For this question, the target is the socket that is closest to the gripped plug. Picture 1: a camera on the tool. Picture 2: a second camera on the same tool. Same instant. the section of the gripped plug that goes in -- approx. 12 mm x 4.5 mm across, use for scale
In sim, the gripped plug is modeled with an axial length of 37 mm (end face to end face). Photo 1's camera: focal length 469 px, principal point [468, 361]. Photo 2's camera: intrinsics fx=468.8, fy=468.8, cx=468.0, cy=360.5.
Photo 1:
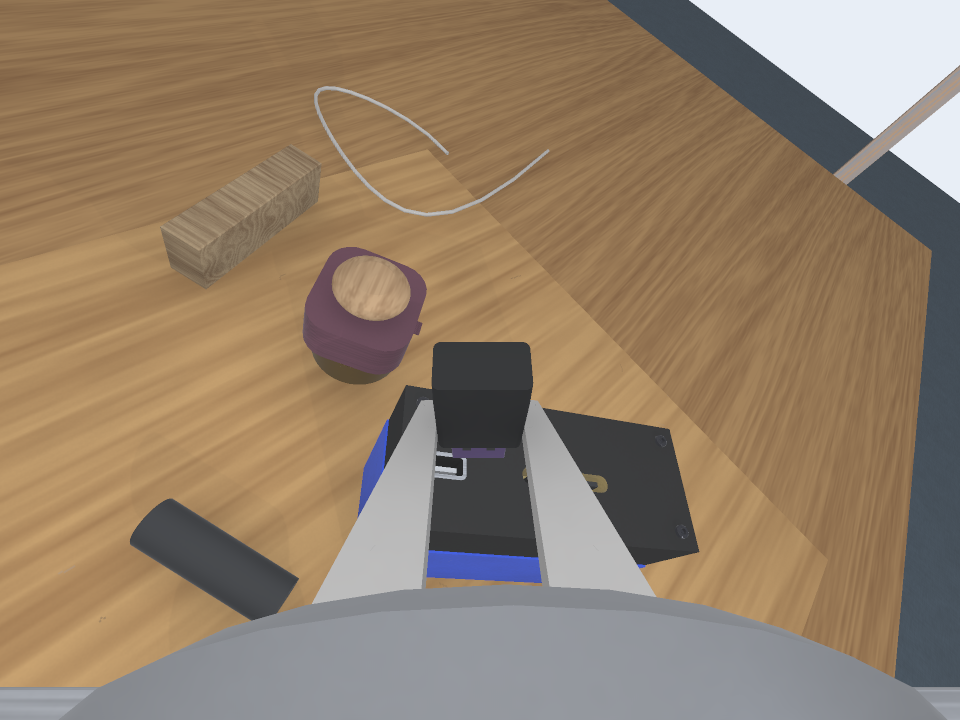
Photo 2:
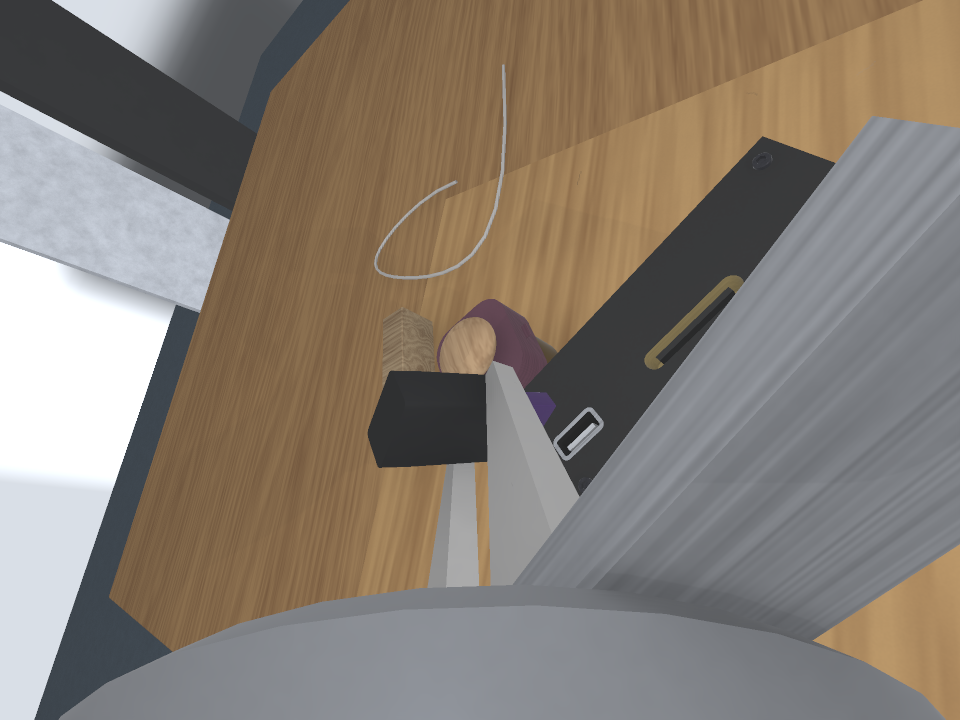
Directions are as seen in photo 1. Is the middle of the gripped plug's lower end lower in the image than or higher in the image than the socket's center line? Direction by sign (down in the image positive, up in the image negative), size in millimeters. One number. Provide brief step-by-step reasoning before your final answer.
Tip at [478, 449], socket at [441, 464]
Gap along the axis ≈ 23.7 mm
Pushed straight in, it lands at [448, 479]
Its miss has a component of 13.8 px down in the image
Scale that way ≈ 3.53 px/mm
Offset = 13.8 / 3.53 = 3.9 mm
So: +3.9
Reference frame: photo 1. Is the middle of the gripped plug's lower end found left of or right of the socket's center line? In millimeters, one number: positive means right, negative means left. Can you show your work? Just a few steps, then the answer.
Tip at [478, 449], socket at [441, 464]
Gap along the axis ≈ 23.7 mm
Pushed straight in, it lands at [448, 479]
Its miss has a component of 7.5 px right
Scale that way ≈ 3.5 px/mm
Offset = 7.5 / 3.5 = 2.1 mm
So: +2.1
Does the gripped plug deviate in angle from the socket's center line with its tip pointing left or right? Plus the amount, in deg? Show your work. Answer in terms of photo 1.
Tip at [478, 449]
30 mm back along its center line: [481, 385]
If it were straight, that would be at [535, 391]
The difference has a component of 51.2 px left
At about 5.15 px/mm, that's 51.2 / 5.15 = 9.9 mm
Its tail end leans asin(9.9 / 30) = 19° that way, so its tip points right
So: right, 19°
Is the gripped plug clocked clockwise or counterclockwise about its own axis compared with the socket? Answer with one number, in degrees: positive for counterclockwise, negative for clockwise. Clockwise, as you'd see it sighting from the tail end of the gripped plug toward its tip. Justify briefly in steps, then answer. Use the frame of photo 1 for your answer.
Across its tip, its midline runs from [452, 449] to [503, 449]
Matched to the socket, that would run from [452, 449] to [503, 449]
So it's rolled about 0°
So: 0
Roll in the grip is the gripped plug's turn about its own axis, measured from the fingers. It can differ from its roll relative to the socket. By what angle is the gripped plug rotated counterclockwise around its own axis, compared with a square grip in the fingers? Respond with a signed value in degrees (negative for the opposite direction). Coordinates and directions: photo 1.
0
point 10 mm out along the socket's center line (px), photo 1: [452, 452]
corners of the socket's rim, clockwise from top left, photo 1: [419, 453], [462, 458], [462, 476], [418, 471]
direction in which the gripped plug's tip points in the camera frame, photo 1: [0.00, 0.54, 0.84]
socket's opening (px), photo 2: [577, 433]
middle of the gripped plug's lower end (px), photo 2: [539, 418]
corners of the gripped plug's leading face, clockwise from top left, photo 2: [546, 391], [557, 405], [532, 444], [523, 430]
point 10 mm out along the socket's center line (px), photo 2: [557, 425]
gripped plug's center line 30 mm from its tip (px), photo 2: [418, 419]
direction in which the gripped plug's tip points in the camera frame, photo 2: [0.85, 0.06, 0.53]
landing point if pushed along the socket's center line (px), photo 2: [591, 439]
